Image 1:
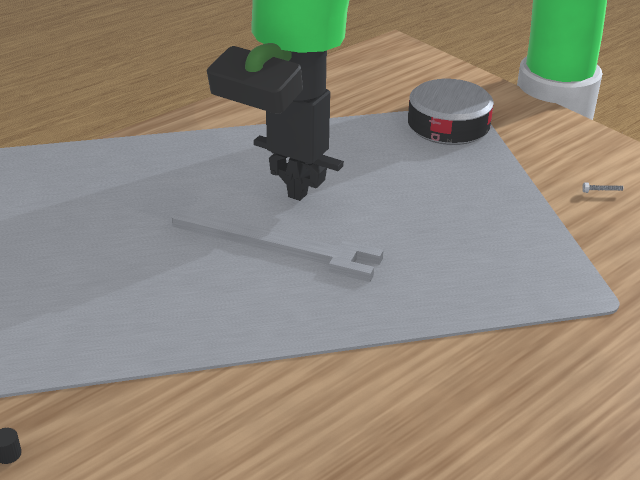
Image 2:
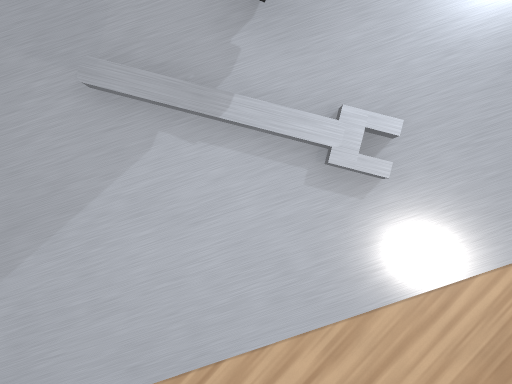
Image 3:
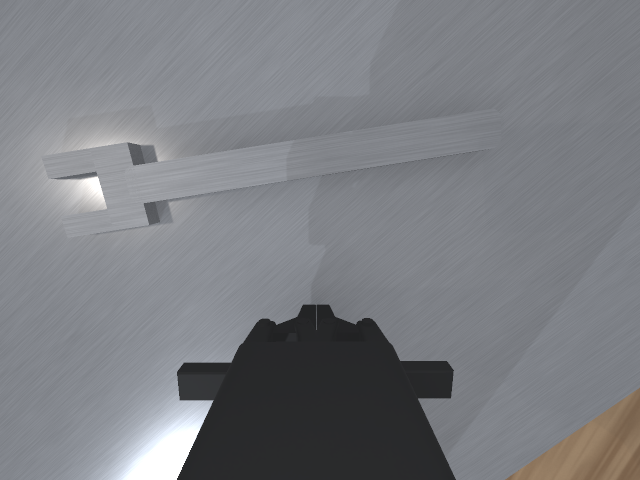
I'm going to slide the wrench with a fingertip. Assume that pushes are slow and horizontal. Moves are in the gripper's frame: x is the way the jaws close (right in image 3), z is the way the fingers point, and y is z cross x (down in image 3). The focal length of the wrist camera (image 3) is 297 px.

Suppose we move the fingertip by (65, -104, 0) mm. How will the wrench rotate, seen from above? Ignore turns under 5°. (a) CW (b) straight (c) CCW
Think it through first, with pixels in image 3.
The push goes from (316, 317) to (474, 79).
In image 3, it goes mostly up.
The center of mass is at (256, 166).
The push's line passes right of the center of mass.
Pushing up, right of the center of mass, turns it counterclockwise.
Answer: c
